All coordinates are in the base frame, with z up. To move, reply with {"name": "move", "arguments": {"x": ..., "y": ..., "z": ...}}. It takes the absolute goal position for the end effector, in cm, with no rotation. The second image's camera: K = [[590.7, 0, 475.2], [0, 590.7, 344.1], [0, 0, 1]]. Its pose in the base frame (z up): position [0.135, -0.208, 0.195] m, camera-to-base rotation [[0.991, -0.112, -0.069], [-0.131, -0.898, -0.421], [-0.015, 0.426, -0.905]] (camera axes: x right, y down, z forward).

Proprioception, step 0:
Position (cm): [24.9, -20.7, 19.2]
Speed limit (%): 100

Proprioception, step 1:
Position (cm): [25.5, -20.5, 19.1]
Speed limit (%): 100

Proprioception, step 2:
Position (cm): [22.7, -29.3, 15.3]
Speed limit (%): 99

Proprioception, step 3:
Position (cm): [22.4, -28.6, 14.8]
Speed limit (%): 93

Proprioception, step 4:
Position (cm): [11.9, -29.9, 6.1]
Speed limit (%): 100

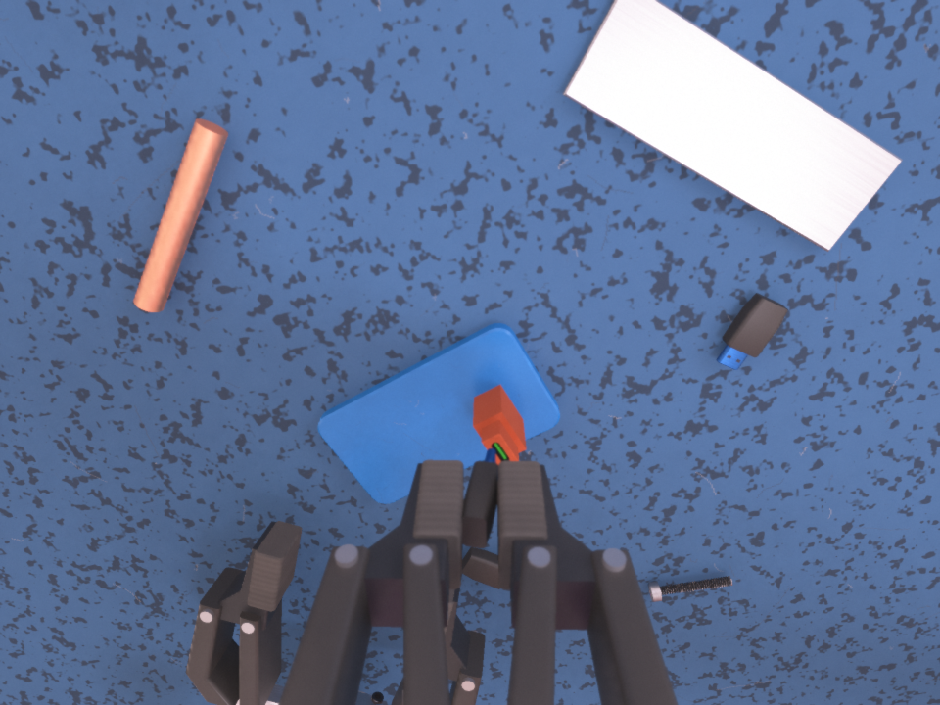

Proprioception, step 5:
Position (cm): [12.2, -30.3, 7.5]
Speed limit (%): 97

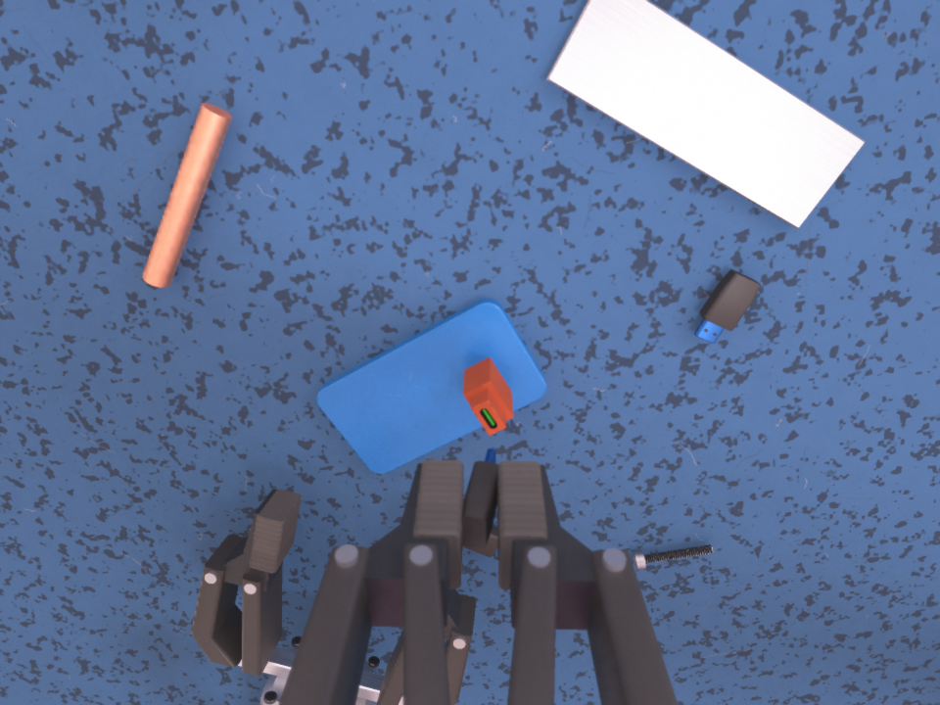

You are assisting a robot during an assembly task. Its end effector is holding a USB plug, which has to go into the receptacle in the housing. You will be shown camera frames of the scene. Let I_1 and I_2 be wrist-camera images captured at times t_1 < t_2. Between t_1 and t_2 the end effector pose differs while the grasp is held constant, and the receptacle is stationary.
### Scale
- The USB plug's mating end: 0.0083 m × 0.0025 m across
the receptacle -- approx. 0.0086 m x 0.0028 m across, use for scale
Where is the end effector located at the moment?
[12.2, -30.3, 7.5]
